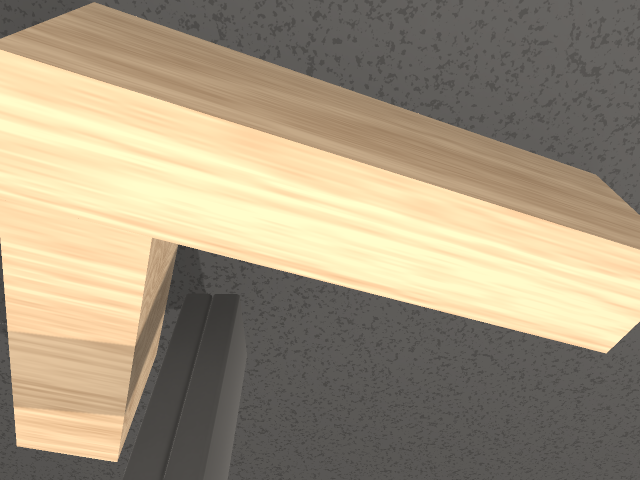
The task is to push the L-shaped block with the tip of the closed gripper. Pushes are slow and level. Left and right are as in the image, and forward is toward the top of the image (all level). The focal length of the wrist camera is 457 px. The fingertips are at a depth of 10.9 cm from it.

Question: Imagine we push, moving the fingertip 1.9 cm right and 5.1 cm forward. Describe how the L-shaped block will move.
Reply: It slides along with almost no turn.
